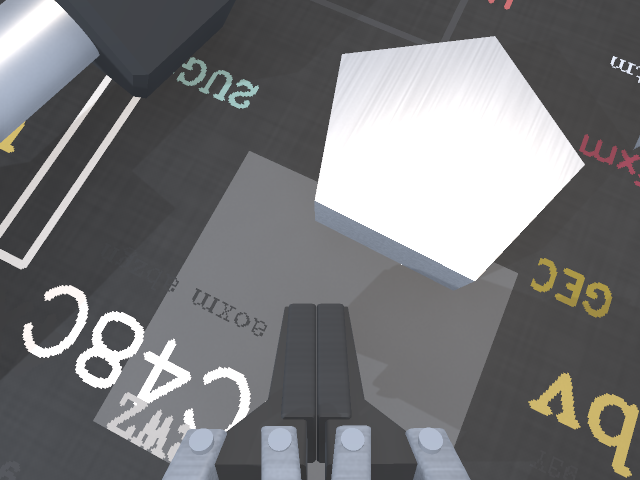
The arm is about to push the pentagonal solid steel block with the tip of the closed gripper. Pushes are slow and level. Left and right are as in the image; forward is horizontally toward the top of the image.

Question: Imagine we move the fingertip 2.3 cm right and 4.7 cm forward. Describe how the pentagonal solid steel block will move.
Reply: It slides, and turns clockwise by about 5° (seen from above).

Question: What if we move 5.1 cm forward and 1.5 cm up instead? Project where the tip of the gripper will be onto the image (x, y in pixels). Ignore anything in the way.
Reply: (316, 138)
